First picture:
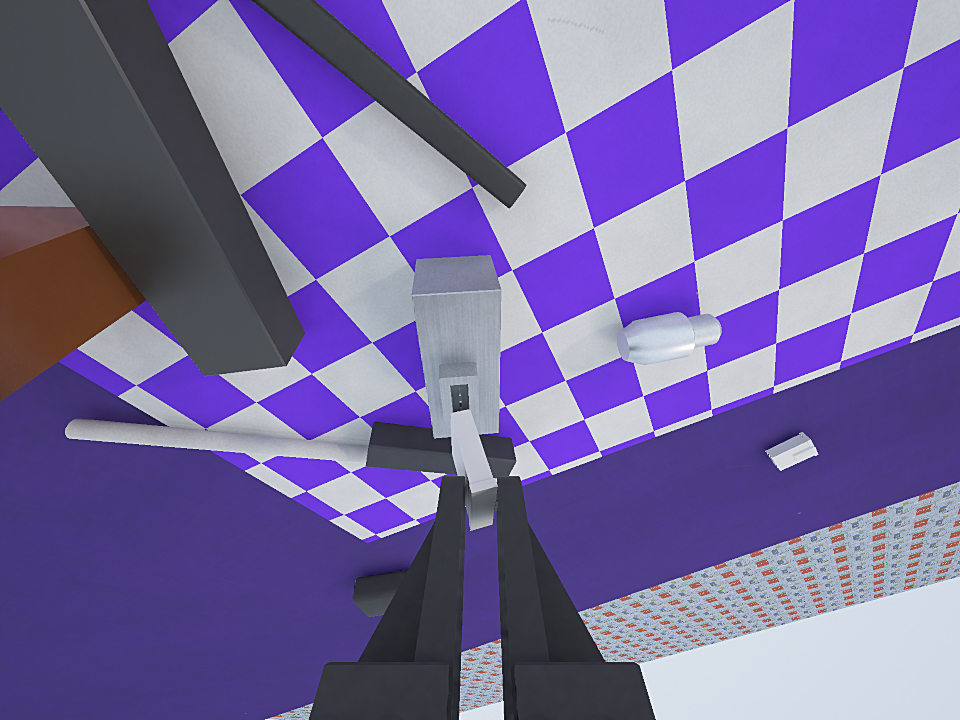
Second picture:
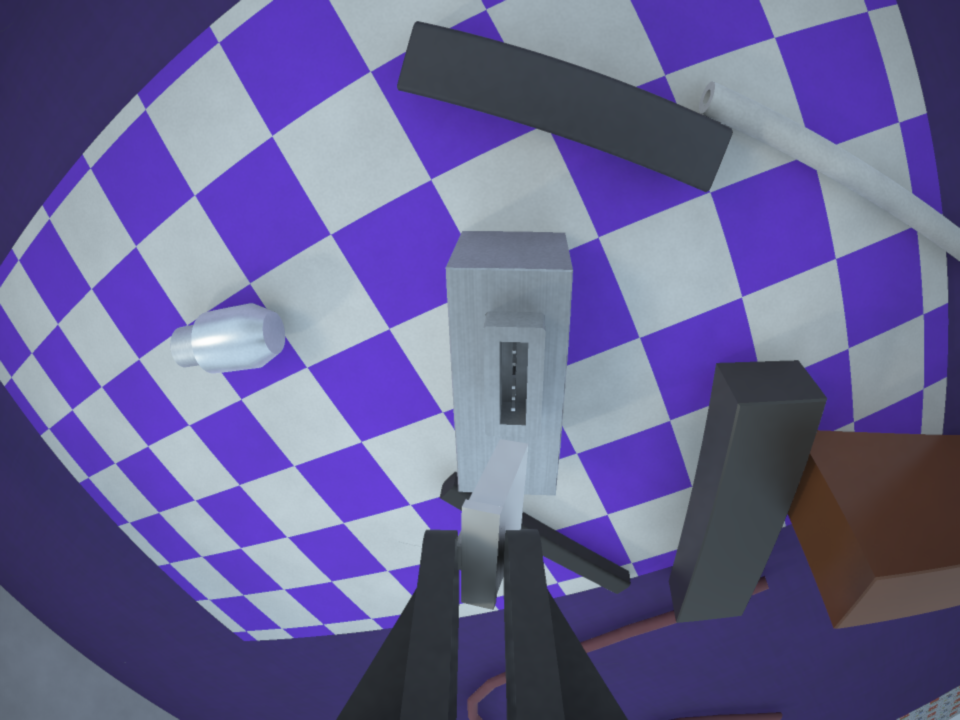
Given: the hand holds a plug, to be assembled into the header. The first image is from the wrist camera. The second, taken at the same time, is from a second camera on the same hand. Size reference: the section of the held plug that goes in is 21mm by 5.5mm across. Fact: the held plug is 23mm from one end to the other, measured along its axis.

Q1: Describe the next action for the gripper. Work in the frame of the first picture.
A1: Tilt the plug's rear end 11° left and 8° toward the camera, pivoting on its leading end. Move the plug 0.7 mm right and 10.4 mm away from the camera. Then guide it straight in.

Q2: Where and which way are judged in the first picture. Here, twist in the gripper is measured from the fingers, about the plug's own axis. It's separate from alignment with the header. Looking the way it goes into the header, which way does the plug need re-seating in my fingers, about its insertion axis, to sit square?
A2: Counterclockwise

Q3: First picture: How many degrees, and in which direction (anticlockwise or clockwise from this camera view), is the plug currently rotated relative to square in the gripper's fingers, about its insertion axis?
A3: 2°, clockwise
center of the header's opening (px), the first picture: [460, 407]
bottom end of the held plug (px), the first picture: [460, 432]
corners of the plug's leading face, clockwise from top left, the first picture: [449, 412], [469, 408], [469, 449], [452, 454]
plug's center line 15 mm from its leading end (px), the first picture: [474, 480]
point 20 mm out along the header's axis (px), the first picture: [464, 454]
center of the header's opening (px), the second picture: [513, 385]
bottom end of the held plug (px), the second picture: [511, 485]
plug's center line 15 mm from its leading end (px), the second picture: [491, 533]
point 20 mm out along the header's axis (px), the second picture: [509, 443]
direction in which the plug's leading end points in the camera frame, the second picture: [0.28, -0.37, 0.89]
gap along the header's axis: 20.4 mm
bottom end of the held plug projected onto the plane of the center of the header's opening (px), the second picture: [515, 423]
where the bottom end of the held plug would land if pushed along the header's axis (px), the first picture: [457, 385]
